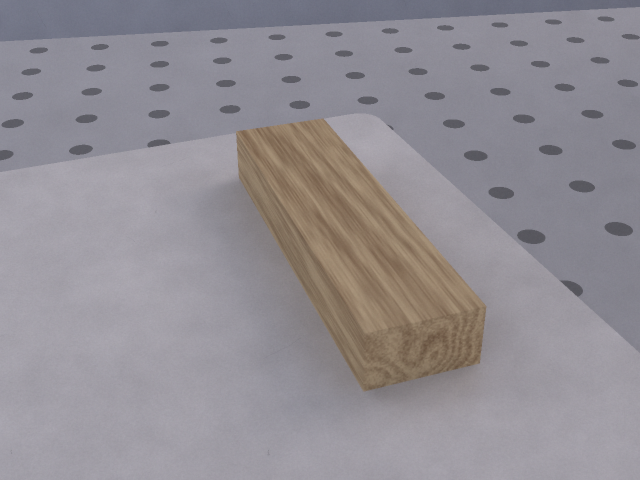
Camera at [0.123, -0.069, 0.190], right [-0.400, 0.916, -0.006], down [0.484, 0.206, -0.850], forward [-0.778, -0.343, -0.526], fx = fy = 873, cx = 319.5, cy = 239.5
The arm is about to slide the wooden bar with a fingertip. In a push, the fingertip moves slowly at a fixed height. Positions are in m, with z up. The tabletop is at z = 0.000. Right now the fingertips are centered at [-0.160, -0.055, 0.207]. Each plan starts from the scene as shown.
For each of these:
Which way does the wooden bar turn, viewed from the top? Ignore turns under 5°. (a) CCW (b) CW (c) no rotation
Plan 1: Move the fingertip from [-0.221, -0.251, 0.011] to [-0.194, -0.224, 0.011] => c
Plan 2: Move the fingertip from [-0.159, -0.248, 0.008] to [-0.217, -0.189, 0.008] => b
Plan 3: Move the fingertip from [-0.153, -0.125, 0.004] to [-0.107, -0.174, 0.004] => b
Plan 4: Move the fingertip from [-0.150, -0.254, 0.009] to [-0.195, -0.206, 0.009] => b
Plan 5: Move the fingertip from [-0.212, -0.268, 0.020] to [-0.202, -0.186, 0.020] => b
